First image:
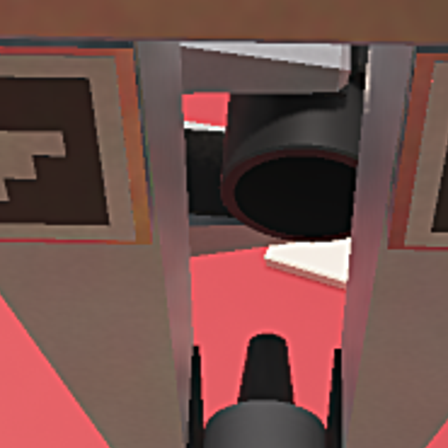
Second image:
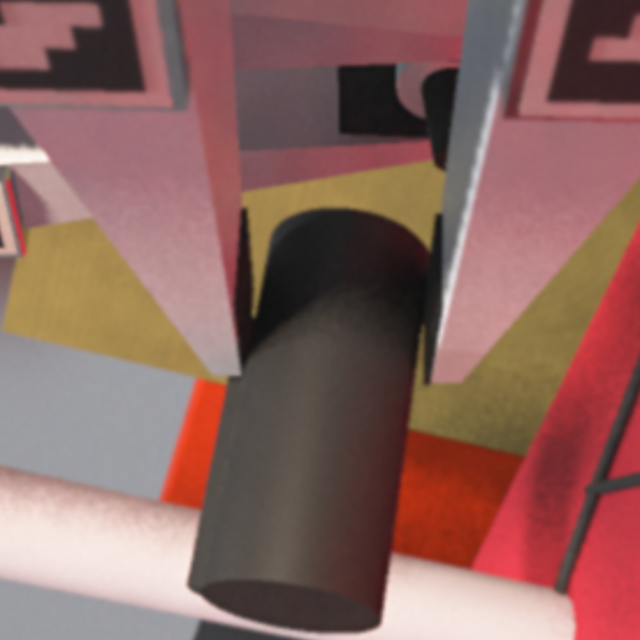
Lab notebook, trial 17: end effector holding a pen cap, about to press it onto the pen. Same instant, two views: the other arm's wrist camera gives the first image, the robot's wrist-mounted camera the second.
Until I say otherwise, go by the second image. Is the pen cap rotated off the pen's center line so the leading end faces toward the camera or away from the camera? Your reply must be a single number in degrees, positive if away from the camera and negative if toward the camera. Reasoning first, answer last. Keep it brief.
If it were straight, the pen cap would be seen about 57° from end-on
It's seen about 59° from end-on
Its rear end leans 59 - 57 = 2° away from the camera, so its leading end points toward the camera
So: -2
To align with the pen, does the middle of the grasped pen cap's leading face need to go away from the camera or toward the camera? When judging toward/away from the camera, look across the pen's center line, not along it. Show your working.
The second image: leading end at (350, 251), pen at (451, 160)
The first image: leading end at (306, 198), pen at (267, 343)
Let g be the gap along the axis, d the offset away from the second image's camera, and s the offset to the right in the second image
s ≈ -11.5 mm
In the second image it looks 9.6 mm out along the axis: 0.8 g + 0.6 d + 0.03 s = 9.6
In the first image it looks 3.7 mm across the axis (right is positive): 0.99 d - 0.14 s = 3.7
Solving: g = 10.8 mm, d = 2.1 mm
So: toward
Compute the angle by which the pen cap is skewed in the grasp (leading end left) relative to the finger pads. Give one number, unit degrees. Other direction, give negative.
-7
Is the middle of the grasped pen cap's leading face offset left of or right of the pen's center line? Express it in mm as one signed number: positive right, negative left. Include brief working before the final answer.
Leading end at (350, 251), pen at (451, 160)
Gap along the axis ≈ 10.9 mm
Pushed straight on, it lands at (352, 172)
Its miss has a component of 99.3 px left
Scale that way ≈ 8.63 px/mm
Offset = 99.3 / 8.63 = 11.5 mm
So: -11.5
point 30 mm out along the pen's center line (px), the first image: (273, 128)
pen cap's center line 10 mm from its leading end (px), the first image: (312, 117)
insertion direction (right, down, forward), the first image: [-0.04, 0.91, -0.41]
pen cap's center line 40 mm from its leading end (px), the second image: (293, 591)
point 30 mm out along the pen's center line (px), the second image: (455, 393)
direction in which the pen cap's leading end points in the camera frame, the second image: [0.16, -0.90, 0.42]
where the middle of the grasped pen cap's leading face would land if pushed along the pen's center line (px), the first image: (305, 285)
